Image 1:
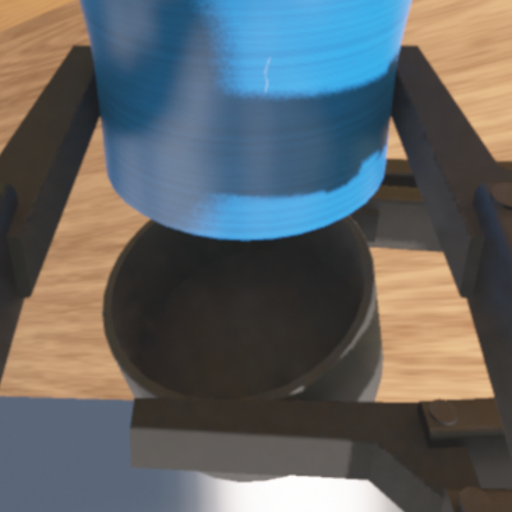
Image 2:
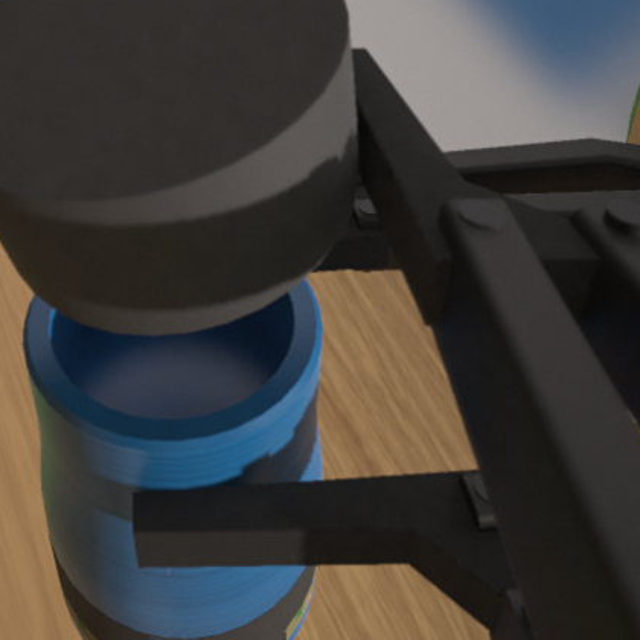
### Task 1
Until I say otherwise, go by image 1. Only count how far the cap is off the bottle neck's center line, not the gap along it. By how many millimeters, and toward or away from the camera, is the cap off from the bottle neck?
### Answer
2 mm toward the camera.

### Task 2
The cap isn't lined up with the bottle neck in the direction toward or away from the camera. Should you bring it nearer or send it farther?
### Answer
Farther

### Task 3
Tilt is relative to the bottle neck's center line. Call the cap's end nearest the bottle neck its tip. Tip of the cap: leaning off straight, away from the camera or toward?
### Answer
Toward

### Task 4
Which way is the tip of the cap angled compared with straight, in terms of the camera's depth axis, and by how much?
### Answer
Toward the camera, 10°

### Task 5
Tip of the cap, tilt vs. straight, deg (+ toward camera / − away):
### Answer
10°

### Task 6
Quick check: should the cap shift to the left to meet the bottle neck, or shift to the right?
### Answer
It should shift to the right.

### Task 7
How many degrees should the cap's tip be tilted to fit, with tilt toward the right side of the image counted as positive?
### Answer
10°
